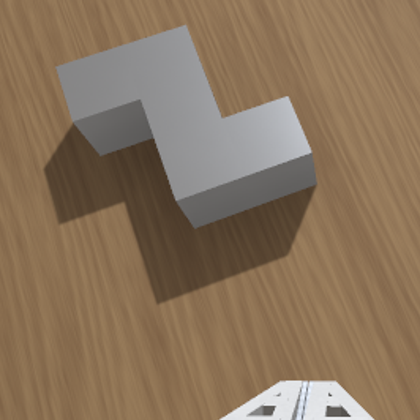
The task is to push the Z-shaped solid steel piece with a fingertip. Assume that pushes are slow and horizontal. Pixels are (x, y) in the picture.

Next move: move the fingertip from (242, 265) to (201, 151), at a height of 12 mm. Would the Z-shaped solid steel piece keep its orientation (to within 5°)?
Yes.

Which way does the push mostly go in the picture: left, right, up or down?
up
